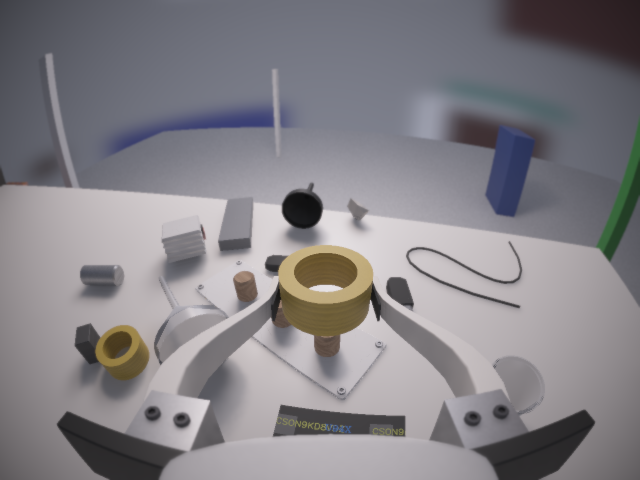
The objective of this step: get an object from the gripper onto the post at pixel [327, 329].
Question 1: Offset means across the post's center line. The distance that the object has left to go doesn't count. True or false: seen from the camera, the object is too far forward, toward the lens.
True
